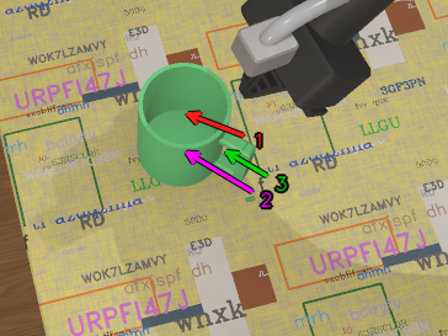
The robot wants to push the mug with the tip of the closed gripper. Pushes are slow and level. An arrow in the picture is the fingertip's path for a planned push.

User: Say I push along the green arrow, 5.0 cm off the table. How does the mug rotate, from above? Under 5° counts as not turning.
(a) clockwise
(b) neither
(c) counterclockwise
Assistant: b

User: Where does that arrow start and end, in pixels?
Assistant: From (265, 175) to (227, 152)
